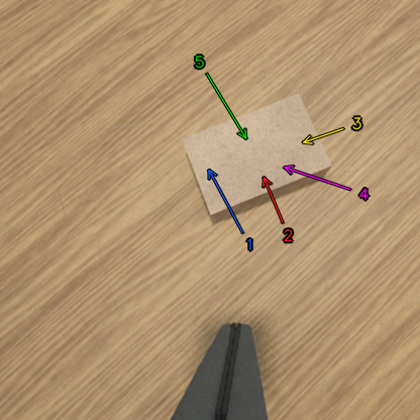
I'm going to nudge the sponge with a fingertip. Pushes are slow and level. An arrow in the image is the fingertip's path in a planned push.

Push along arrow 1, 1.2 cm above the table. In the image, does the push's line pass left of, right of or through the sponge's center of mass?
Left of it

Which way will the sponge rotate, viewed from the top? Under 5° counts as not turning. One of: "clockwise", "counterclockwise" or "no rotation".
clockwise
